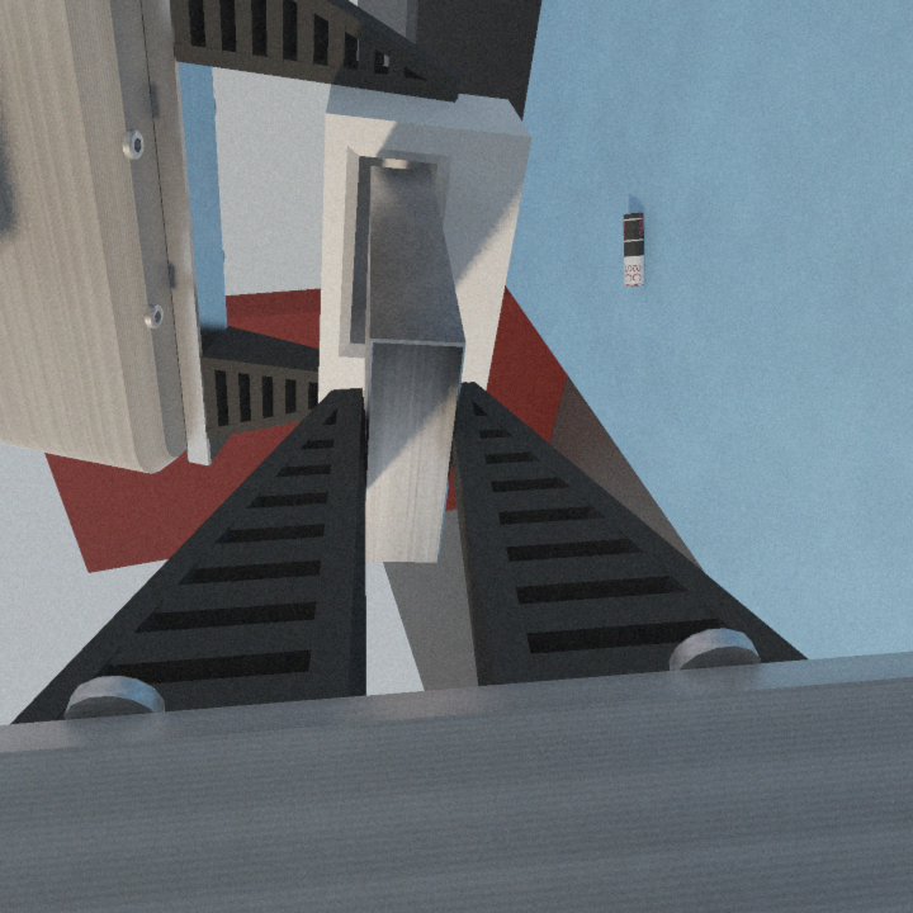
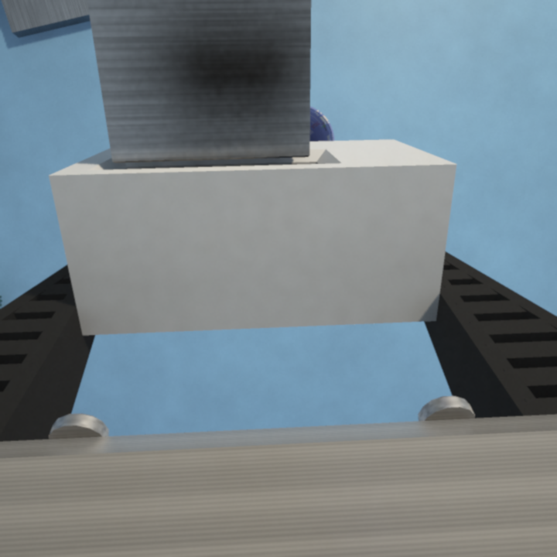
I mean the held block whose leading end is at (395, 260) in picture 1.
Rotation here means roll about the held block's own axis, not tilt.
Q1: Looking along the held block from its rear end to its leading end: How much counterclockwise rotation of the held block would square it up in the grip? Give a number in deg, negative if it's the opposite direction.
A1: +6

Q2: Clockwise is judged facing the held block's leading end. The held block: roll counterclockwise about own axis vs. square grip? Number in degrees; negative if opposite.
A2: +6

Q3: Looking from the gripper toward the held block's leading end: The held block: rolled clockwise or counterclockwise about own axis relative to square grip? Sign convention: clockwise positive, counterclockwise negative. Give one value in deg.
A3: +6

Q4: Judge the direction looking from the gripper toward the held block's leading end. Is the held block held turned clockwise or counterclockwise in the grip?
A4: Clockwise
